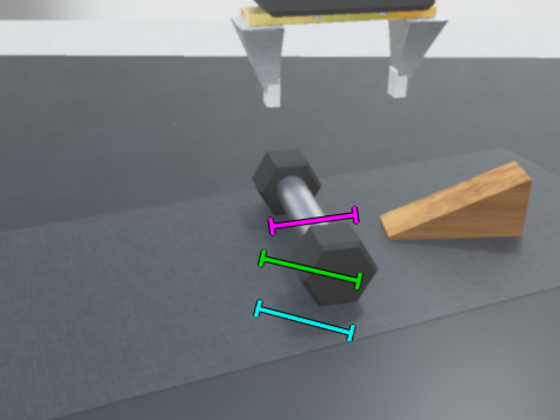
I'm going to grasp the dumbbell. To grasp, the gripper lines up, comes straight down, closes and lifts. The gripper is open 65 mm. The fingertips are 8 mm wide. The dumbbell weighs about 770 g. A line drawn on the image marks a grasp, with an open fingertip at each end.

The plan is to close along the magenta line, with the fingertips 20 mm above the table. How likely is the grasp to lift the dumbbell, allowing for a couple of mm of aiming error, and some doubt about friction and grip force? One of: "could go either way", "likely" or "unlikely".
likely
